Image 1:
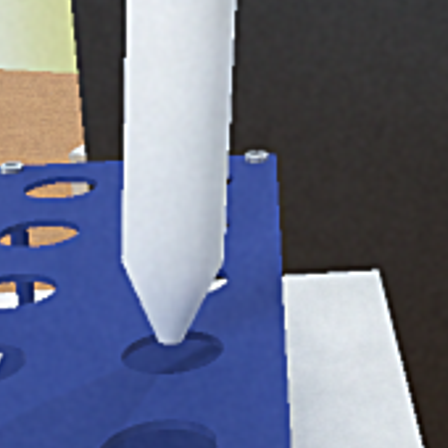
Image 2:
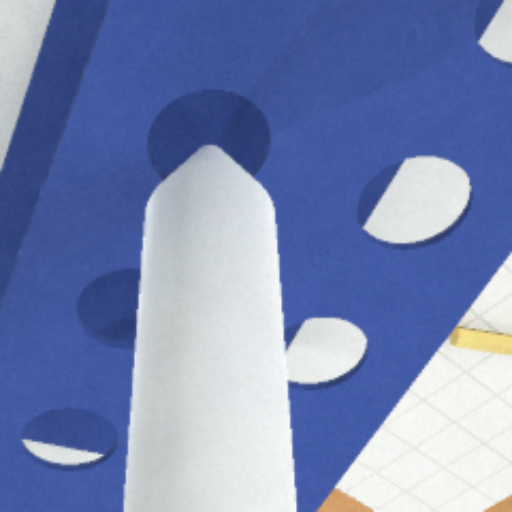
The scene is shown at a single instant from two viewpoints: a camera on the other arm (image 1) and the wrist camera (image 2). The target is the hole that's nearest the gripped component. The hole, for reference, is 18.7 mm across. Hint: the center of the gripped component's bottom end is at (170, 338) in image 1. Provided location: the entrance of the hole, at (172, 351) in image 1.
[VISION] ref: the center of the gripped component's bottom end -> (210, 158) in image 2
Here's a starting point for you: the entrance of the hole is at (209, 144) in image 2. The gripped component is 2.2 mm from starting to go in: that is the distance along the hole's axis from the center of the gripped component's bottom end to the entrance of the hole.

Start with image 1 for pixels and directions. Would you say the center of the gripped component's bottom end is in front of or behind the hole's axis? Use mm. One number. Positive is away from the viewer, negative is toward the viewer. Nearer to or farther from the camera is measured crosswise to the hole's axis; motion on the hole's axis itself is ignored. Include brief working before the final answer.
Image 1: tip at (170, 338), hole at (172, 351)
Image 2: tip at (210, 158), hole at (209, 144)
Let g be the gap along the axis, d the offset away from image 1's camera, and s the offset to the right in image 1
s ≈ -0.3 mm
In image 1 it looks 2.4 mm out along the axis: 0.91 g + 0.42 d = 2.4
In image 2 it looks 2.1 mm out along the axis: 0.57 g + 0.75 d - 0.32 s = 2.1
Solving: g = 2.2 mm, d = 1.0 mm
Answer: 1.0

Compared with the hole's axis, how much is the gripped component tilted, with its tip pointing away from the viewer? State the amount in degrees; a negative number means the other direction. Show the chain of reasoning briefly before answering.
Tip at (170, 338)
50 mm back along its center line: (179, 81)
If it were straight, that would be at (150, 78)
The difference has a component of 2.8 px toward the viewer
At about 1.26 px/mm, that's 2.8 / 1.26 = 2.2 mm
Its tail end leans asin(2.2 / 50) = 3° that way, so its tip points away from the viewer
Answer: 3

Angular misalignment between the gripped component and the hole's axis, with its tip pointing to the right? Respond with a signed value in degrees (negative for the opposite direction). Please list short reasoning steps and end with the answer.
Tip at (170, 338)
50 mm back along its center line: (179, 81)
If it were straight, that would be at (150, 78)
The difference has a component of 27.9 px to the right
At about 5.86 px/mm, that's 27.9 / 5.86 = 4.8 mm
Its tail end leans asin(4.8 / 50) = 6° that way, so its tip points to the left
Answer: -6
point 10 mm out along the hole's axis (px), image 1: (169, 302)
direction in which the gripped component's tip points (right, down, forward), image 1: [-0.11, 0.95, 0.30]
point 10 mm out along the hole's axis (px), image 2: (214, 184)
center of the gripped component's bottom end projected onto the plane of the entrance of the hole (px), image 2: (208, 149)
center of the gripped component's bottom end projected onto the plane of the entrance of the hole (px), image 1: (171, 349)

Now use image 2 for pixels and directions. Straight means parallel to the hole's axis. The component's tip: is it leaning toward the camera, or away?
away

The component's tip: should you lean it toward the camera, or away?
toward
